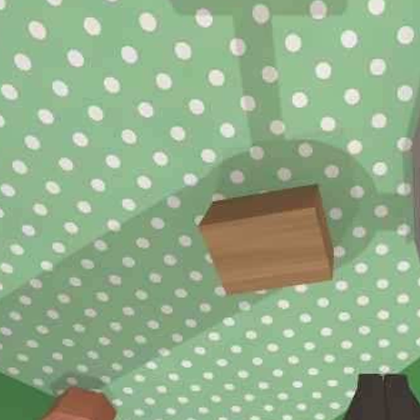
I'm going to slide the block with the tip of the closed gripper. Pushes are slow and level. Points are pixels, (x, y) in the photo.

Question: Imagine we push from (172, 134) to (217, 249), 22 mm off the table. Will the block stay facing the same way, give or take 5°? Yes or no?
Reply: No
